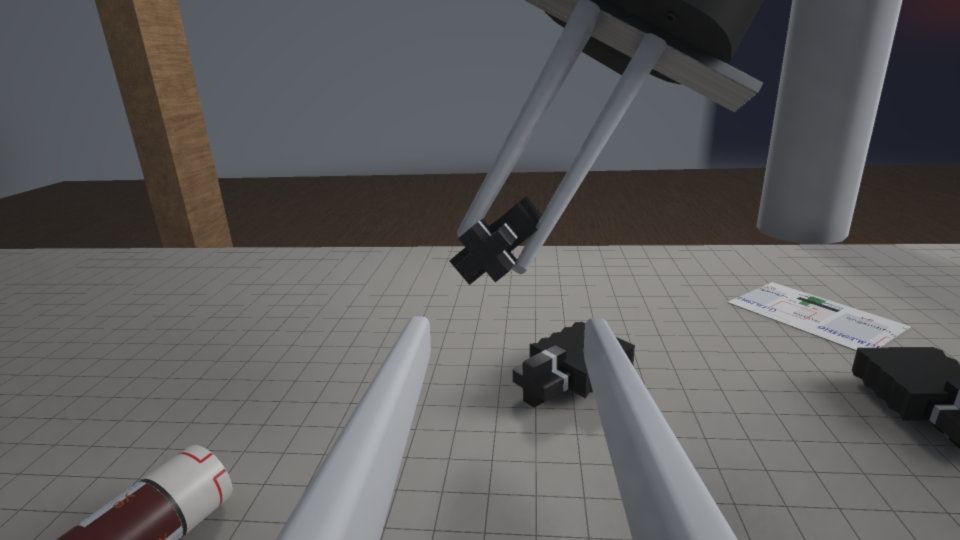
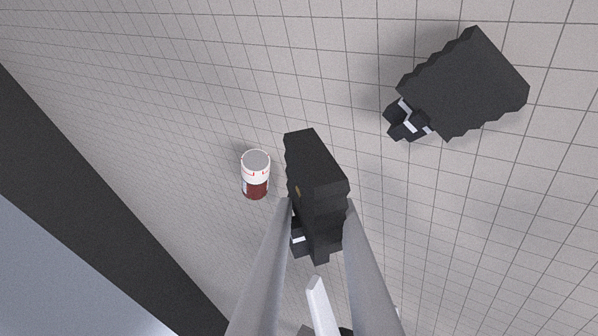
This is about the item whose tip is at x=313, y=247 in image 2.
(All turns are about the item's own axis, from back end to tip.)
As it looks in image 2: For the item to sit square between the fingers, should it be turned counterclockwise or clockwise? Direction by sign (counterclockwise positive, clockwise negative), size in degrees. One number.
-21

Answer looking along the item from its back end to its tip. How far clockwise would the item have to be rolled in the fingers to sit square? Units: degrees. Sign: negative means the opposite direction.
+21
